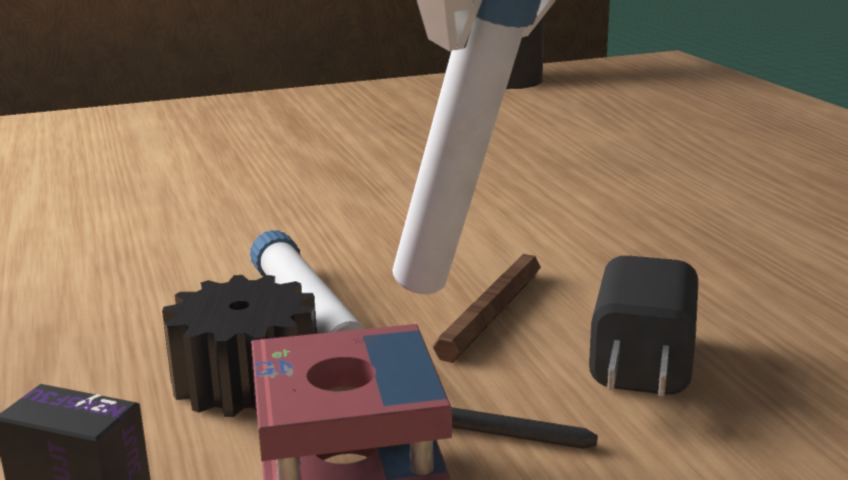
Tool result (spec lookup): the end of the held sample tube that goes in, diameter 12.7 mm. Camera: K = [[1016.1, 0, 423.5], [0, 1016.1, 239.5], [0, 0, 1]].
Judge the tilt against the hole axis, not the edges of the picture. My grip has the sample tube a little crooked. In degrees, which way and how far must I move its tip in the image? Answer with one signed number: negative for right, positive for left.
-14°
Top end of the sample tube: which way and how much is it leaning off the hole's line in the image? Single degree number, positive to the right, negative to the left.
14°
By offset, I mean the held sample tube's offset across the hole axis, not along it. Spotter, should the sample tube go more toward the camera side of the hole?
Yes
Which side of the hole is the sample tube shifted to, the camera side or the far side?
The far side, 18 mm.
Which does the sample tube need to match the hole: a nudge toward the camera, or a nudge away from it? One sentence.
It needs a nudge toward the camera.
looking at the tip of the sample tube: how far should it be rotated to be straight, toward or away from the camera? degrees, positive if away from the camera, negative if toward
-11°
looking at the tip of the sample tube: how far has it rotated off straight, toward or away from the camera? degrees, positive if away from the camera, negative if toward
+11°
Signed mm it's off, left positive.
-18 mm
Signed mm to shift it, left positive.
18 mm
